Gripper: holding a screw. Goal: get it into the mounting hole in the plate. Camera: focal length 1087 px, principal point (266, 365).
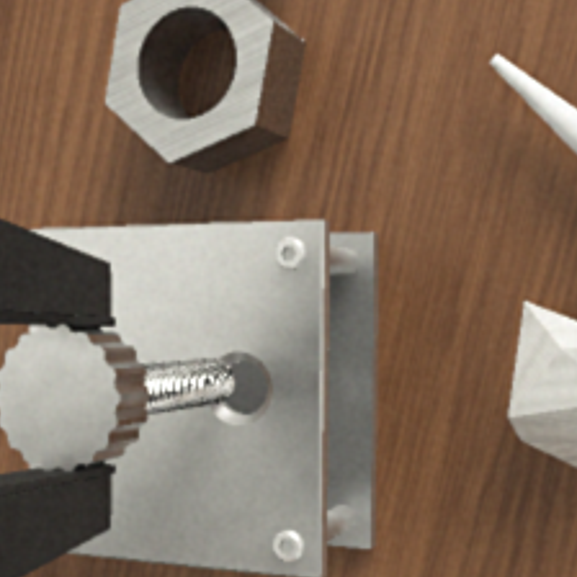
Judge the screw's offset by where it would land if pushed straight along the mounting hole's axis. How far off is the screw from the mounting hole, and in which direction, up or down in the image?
2 mm up
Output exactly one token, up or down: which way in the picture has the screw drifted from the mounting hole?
up
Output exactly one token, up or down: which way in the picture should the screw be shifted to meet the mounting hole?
down
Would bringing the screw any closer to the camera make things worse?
No
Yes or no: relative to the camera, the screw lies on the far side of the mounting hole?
Yes
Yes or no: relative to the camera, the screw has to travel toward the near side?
Yes
